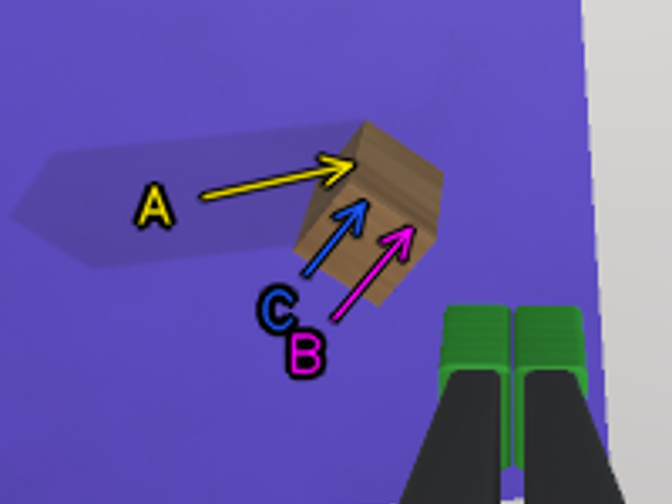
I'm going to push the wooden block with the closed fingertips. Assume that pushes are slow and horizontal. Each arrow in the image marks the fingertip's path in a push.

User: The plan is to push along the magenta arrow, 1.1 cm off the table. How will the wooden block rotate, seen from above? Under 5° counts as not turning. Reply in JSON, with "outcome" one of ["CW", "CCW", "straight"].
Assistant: {"outcome": "CCW"}
